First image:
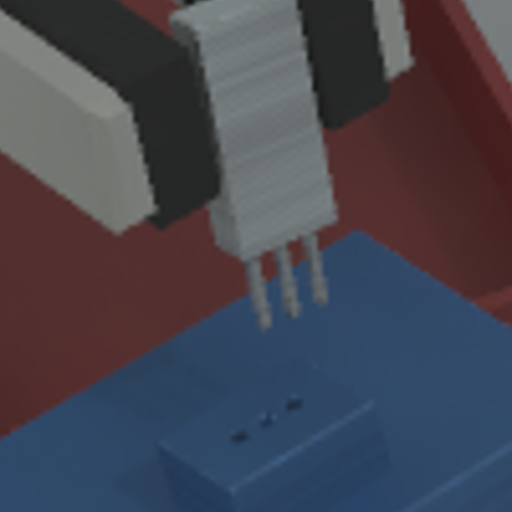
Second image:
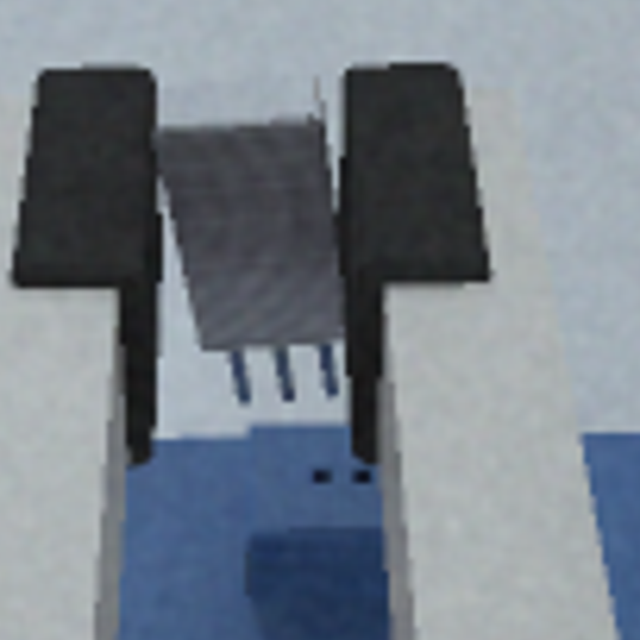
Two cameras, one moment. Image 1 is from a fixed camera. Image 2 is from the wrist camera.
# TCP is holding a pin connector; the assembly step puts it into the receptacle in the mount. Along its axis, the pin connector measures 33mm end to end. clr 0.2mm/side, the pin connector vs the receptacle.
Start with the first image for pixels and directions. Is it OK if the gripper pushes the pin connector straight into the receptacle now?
No. Swing the pin connector's rear end 3.1 degrees left and 8.1 degrees toward the camera, pivoting on its bottom. Shift the pin connector 5.4 mm left and 3.1 mm toward the camera. Then push it straight in.

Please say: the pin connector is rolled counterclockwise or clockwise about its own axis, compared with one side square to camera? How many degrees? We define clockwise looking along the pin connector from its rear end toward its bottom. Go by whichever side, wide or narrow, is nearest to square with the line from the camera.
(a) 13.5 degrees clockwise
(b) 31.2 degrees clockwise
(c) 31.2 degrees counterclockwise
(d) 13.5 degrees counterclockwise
c
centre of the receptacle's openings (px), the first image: (265, 420)
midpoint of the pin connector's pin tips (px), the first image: (293, 314)
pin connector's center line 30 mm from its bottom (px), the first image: (237, 33)
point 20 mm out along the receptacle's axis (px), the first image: (221, 258)
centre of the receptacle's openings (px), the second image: (363, 474)
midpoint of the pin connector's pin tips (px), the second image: (288, 395)
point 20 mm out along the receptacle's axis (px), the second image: (370, 302)
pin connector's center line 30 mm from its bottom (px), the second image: (240, 134)
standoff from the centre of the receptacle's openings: 9.7 mm
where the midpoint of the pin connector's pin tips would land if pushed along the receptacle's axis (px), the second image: (288, 475)
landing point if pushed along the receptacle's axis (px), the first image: (313, 391)
